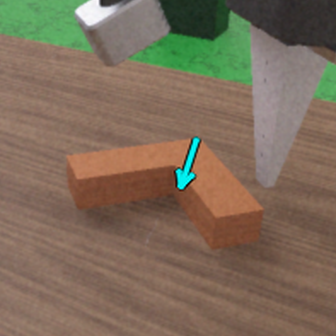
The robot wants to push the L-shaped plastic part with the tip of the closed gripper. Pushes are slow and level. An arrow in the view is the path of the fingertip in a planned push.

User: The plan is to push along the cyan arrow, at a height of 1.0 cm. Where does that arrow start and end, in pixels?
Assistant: From (196, 139) to (181, 186)

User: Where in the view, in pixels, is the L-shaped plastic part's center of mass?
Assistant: (168, 182)

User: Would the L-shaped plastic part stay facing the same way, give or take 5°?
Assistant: No
